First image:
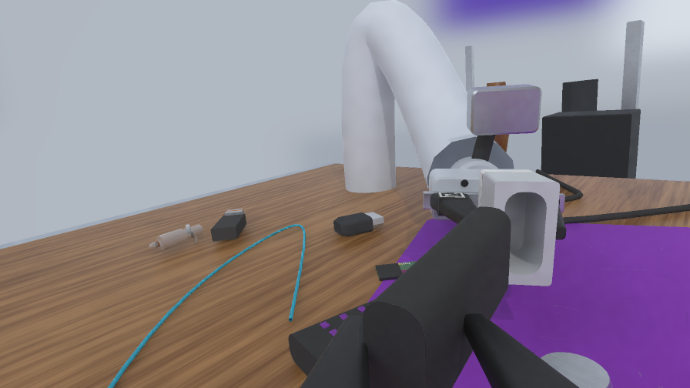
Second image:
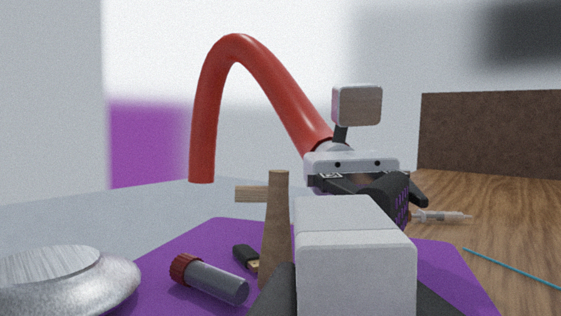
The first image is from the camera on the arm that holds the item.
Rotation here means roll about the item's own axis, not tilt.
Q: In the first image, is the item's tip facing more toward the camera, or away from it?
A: Away

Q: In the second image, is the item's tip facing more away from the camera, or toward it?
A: Toward

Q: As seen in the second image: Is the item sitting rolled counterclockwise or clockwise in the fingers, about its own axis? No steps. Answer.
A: Clockwise

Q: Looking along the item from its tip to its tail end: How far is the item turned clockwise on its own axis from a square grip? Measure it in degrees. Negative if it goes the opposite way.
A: 2
